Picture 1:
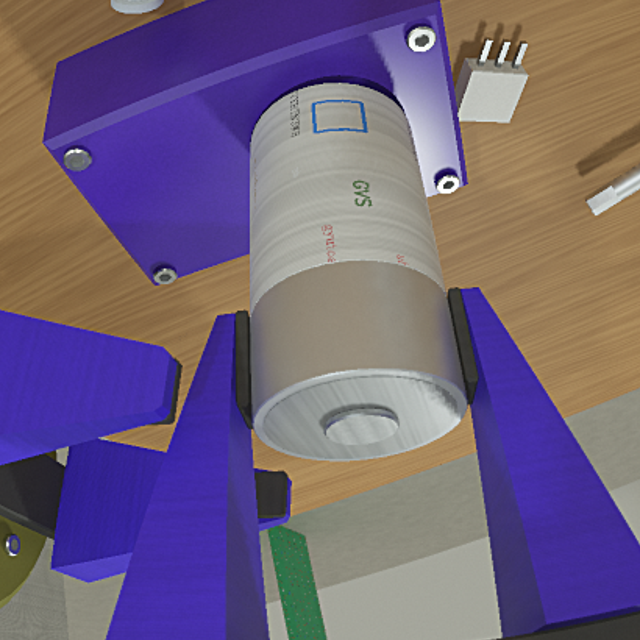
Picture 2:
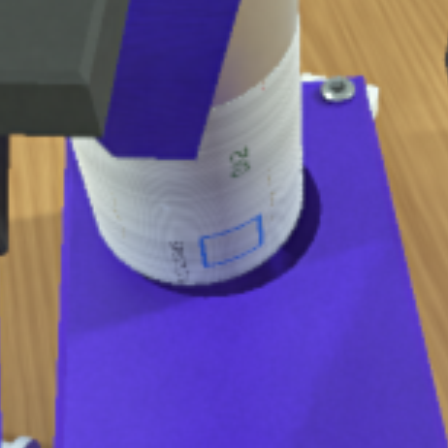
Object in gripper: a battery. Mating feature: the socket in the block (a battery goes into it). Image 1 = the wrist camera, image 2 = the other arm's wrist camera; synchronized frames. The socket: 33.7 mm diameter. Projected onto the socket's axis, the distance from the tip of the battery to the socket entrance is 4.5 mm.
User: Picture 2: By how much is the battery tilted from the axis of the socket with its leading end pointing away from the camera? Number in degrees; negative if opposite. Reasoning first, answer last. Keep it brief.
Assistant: If it were straight, the battery would be seen about 40° from end-on
It's seen about 33° from end-on
Its rear end leans 40 - 33 = 7° towards the camera, so its leading end points away from the camera
=> 7
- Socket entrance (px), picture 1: x=329, y=140
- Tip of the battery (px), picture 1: x=331, y=145
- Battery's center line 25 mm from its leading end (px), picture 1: x=341, y=239
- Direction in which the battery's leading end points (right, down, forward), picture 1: [-0.11, -0.84, 0.53]
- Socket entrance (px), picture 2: x=216, y=208
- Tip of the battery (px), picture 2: x=198, y=191
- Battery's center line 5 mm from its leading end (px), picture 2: x=195, y=174
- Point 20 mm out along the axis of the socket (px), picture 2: x=206, y=124
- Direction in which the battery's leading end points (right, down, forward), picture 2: [0.03, 0.61, 0.79]
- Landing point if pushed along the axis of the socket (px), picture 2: x=200, y=209
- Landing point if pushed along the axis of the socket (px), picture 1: x=327, y=131
